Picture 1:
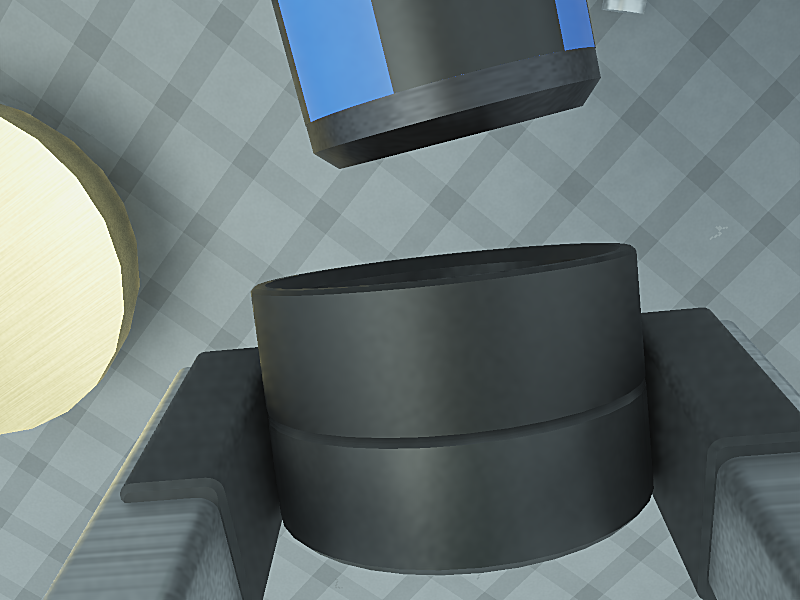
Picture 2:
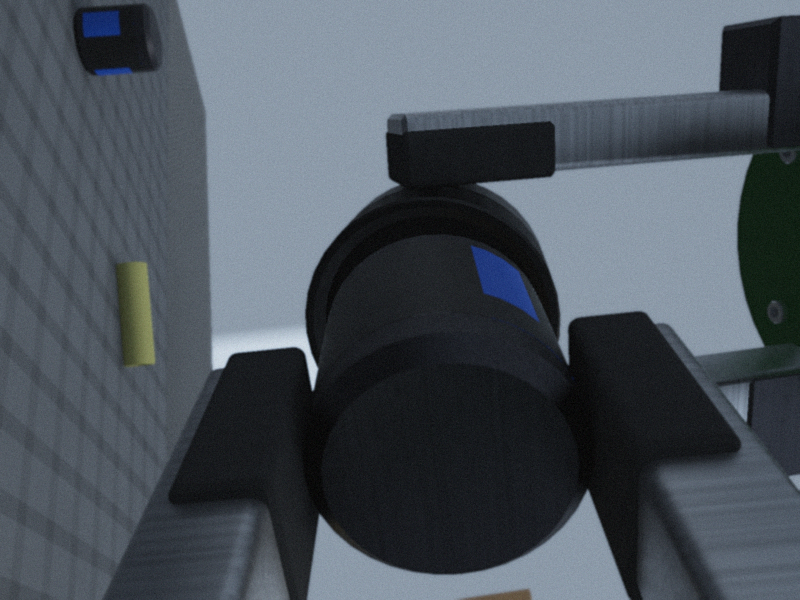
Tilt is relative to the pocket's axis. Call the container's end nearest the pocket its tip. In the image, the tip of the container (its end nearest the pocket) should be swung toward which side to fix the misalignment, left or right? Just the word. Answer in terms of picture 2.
right
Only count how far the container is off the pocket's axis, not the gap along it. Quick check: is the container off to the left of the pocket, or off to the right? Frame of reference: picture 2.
It's off to the right.
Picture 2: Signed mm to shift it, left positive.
0.7 mm
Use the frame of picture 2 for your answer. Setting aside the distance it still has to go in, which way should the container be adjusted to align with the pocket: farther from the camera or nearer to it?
Farther
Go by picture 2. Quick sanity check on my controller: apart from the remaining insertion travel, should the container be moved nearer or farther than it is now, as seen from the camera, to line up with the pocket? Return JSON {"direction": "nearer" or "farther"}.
{"direction": "farther"}
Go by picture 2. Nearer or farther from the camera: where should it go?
farther
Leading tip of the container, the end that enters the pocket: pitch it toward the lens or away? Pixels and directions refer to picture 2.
Away
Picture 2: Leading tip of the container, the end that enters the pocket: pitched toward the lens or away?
Toward the lens
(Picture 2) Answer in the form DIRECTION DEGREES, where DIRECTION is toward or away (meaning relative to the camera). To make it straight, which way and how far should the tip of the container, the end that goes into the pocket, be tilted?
away 6
